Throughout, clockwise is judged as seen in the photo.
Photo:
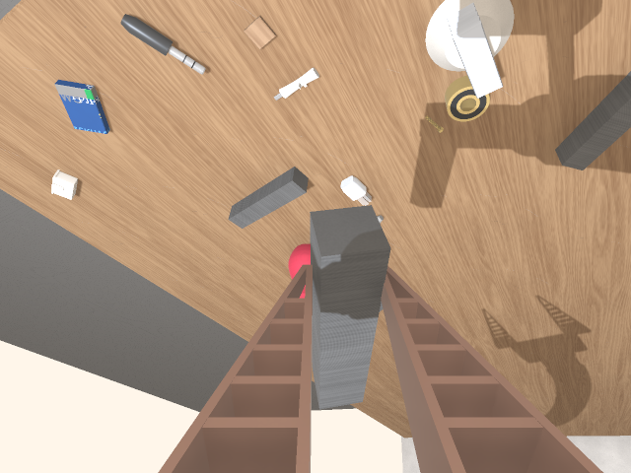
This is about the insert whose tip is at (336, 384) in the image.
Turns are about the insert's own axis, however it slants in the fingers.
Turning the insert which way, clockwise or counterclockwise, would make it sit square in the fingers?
Clockwise
